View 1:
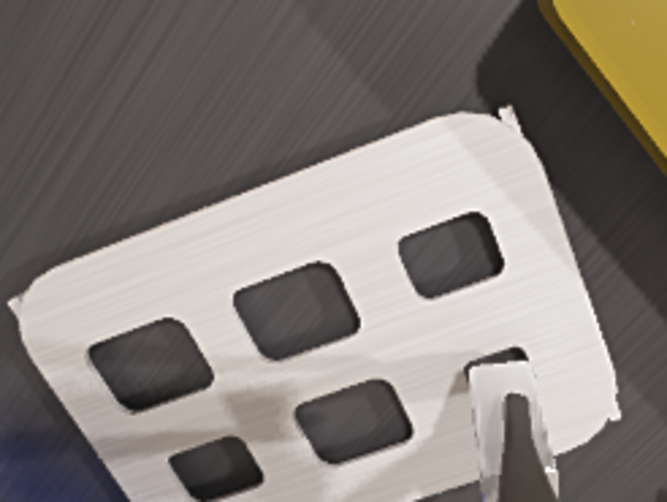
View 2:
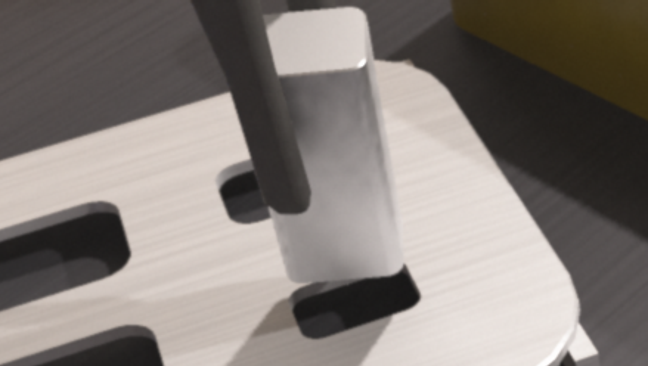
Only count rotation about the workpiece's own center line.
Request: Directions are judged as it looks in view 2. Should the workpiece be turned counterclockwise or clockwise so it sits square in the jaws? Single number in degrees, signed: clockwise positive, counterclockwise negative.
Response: 16
